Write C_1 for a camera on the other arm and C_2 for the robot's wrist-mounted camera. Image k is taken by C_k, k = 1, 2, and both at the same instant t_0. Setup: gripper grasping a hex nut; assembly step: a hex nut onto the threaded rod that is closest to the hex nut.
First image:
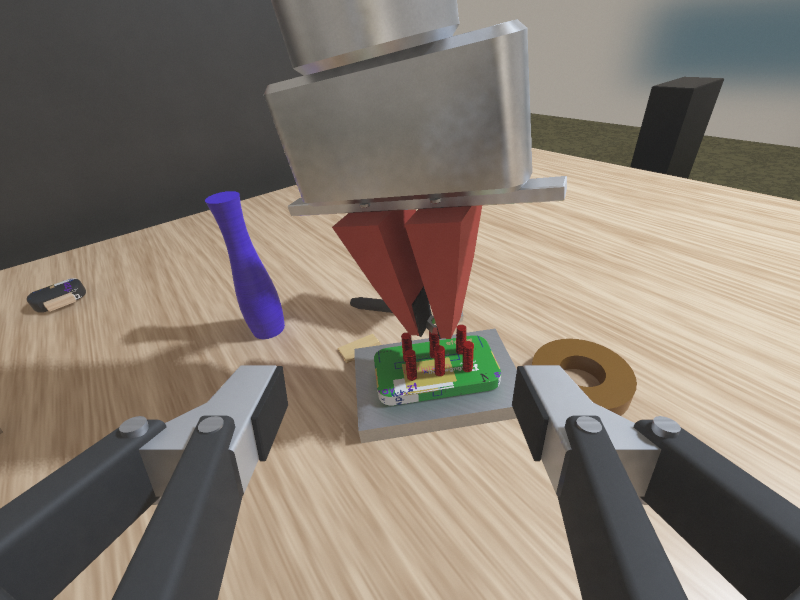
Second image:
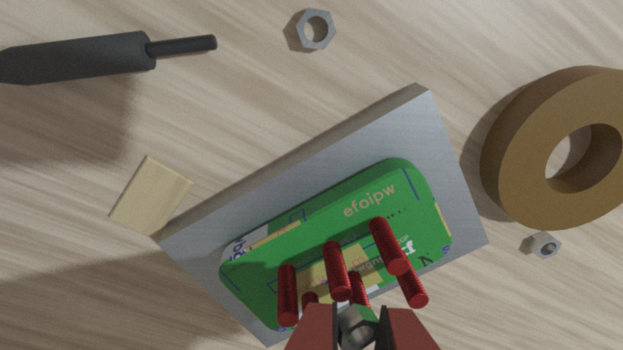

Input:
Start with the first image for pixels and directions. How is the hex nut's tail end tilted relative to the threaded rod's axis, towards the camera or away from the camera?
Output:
towards
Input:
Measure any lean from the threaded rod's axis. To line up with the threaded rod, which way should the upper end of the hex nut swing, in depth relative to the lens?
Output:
Away from the lens
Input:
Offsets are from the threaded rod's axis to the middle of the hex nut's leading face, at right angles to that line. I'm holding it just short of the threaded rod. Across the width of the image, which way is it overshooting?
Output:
To the right.
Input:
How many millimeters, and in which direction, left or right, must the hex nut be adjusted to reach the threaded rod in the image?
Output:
1 mm, left
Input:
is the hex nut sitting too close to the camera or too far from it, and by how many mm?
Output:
too close to the camera, 3 mm
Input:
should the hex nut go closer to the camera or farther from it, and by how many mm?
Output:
farther from the camera, 3 mm
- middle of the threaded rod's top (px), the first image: (434, 331)
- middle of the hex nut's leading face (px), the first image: (435, 328)
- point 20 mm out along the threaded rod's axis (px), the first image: (433, 303)
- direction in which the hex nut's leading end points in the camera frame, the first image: [-0.14, 0.76, 0.63]
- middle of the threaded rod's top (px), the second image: (341, 295)
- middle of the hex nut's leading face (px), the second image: (351, 319)
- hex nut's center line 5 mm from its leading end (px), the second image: (360, 335)
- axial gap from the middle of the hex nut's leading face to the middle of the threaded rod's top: 5 mm
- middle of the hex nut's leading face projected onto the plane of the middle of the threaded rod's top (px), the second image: (347, 302)
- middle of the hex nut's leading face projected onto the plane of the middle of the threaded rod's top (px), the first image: (435, 335)
